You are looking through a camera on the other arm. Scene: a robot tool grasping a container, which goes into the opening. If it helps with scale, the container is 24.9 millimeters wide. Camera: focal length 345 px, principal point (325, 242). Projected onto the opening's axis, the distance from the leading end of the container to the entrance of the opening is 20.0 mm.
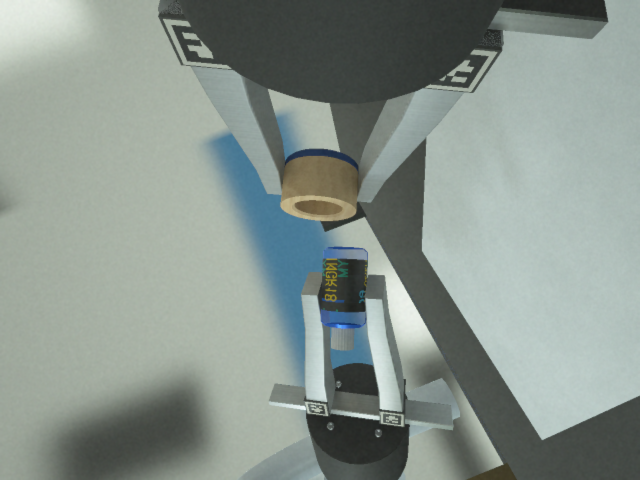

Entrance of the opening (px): (318, 209)
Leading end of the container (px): (345, 248)
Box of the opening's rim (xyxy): [294, 201, 342, 217]
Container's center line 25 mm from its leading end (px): (344, 293)
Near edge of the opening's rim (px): (317, 201)
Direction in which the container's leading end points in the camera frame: [0.04, -1.00, 0.09]
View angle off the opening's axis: 71°
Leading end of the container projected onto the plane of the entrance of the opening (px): (347, 213)
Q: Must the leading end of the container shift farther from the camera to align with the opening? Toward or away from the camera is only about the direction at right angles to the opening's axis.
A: No
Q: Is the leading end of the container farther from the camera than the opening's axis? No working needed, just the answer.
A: Yes
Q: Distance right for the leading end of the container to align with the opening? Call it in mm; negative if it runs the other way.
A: -16.7
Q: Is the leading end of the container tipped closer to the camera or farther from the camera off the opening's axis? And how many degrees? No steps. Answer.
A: 8° closer
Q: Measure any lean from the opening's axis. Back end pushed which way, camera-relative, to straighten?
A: Toward the camera.
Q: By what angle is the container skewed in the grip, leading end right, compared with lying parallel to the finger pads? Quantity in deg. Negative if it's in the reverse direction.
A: 0
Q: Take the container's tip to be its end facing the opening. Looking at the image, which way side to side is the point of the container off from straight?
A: Left
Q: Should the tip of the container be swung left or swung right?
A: It should be swung right.
